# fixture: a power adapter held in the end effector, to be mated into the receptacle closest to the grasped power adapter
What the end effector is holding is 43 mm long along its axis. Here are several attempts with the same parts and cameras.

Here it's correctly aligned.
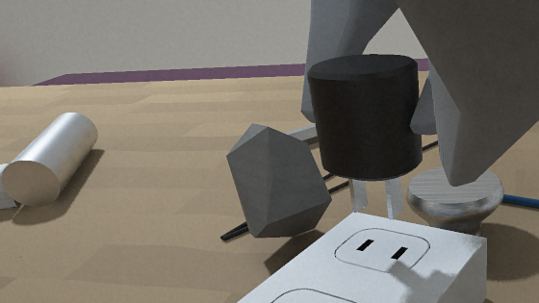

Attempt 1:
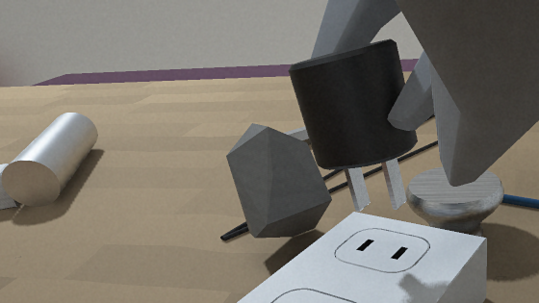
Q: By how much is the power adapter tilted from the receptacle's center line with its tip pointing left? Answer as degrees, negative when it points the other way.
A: -8
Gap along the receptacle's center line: 17.0 mm

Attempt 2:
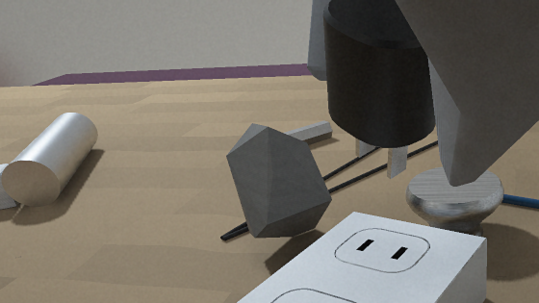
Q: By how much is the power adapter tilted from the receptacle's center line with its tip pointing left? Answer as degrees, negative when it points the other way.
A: 6
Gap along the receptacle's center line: 28.6 mm

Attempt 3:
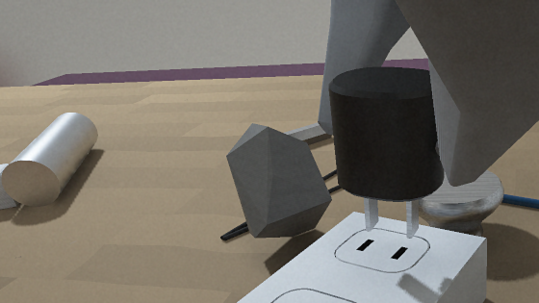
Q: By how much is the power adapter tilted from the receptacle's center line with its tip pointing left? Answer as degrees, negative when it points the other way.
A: 3
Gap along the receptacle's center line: 10.9 mm

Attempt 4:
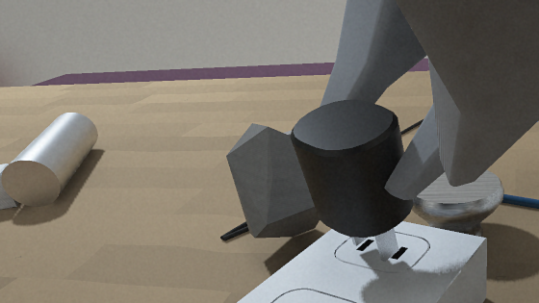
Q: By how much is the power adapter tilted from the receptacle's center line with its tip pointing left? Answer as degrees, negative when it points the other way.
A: -6
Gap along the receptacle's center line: 2.3 mm

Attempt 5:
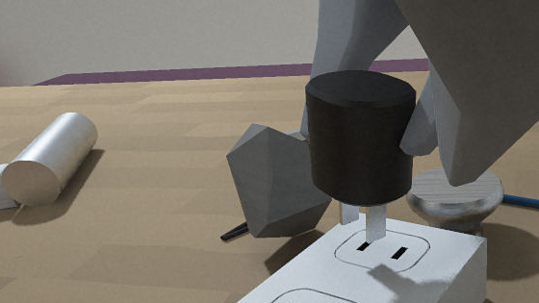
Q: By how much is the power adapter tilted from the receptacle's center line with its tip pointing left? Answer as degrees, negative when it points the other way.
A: 6
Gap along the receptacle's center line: 9.8 mm

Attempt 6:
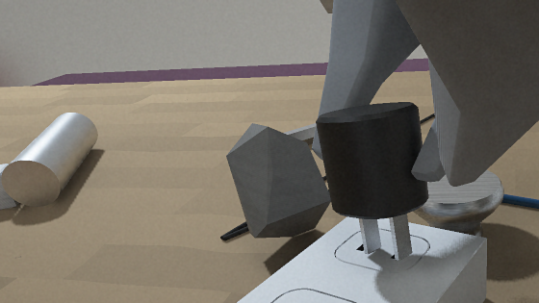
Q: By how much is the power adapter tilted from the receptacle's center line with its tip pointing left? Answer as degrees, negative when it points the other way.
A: -3
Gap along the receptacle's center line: 1.4 mm
